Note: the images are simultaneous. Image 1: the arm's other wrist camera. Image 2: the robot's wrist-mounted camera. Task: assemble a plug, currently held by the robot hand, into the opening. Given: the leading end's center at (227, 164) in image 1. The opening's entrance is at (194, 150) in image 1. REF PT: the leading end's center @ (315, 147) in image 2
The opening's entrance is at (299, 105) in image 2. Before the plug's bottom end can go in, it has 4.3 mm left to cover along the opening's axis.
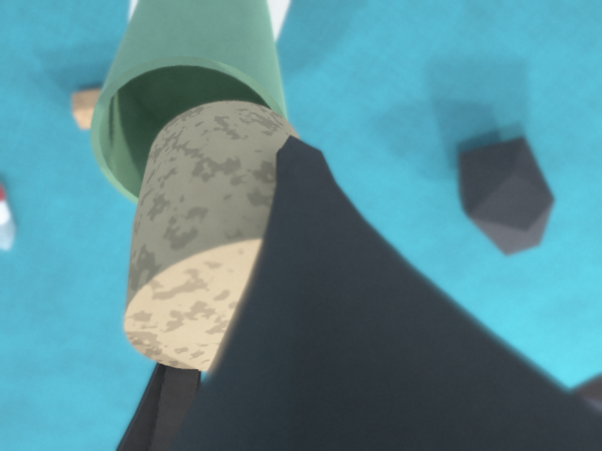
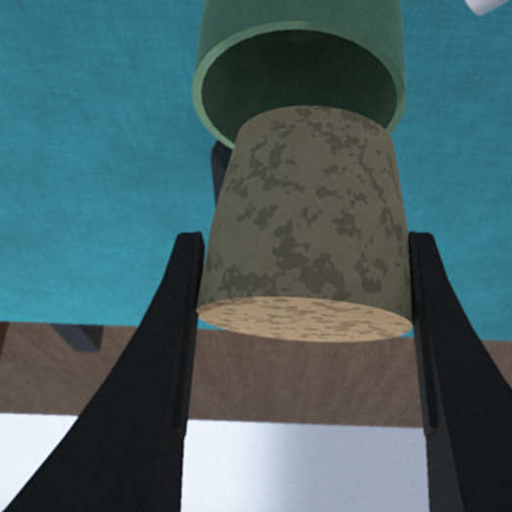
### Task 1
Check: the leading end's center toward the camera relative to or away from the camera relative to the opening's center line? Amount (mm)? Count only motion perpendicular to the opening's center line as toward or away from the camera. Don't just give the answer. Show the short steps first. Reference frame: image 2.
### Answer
Image 2: leading end at (315, 147), opening at (299, 105)
Image 1: leading end at (227, 164), opening at (194, 150)
Let g be the gap along the axis, d the offset away from image 2's camera, and s the offset to the right in image 2
s ≈ 2.7 mm
In image 2 it looks 6.4 mm out along the axis: 0.76 g + 0.65 d - 0.01 s = 6.4
In image 1 it looks 5.6 mm across the axis (right is positive): 0.95 d + 0.33 s = 5.6
Solving: g = 4.2 mm, d = 5.0 mm
So: Away, 5.0 mm
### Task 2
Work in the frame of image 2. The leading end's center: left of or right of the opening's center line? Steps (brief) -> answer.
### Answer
Leading end at (315, 147), opening at (299, 105)
Gap along the axis ≈ 4.3 mm
Pushed straight in, it lands at (315, 126)
Its miss has a component of 17.1 px right
Scale that way ≈ 6.32 px/mm
Offset = 17.1 / 6.32 = 2.7 mm
So: Right
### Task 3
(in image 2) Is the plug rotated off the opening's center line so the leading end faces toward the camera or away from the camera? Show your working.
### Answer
If it were straight, the plug would be seen about 53° from end-on
It's seen about 62° from end-on
Its back end leans 62 - 53 = 9° away from the camera, so its leading end points toward the camera
So: Toward
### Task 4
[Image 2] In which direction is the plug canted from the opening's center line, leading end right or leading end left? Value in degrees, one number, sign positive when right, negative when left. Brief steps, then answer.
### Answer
Leading end at (315, 147)
20 mm back along its center line: (307, 268)
If it were straight, that would be at (312, 260)
The difference has a component of 5.1 px left
At about 6.8 px/mm, that's 5.1 / 6.8 = 0.8 mm
Its back end leans asin(0.8 / 20) = 2° that way, so its leading end points right
So: 2
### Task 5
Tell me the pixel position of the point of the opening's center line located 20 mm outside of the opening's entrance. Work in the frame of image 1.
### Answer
(186, 233)
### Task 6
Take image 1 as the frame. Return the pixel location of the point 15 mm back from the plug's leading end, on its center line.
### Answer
(240, 235)
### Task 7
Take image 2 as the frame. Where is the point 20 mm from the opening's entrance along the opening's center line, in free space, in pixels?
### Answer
(295, 217)
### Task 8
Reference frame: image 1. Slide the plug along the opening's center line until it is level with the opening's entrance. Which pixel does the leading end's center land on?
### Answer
(228, 150)
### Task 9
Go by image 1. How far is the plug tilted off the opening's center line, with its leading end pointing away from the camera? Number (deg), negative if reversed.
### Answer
-6
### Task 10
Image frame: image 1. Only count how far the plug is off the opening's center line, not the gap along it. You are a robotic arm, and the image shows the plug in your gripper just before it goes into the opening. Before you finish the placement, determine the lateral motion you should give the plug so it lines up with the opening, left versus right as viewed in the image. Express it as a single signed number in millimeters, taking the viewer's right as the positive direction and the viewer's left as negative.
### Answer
-5.6 mm
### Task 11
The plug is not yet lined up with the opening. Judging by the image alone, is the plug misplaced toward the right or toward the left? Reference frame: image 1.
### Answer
Toward the right
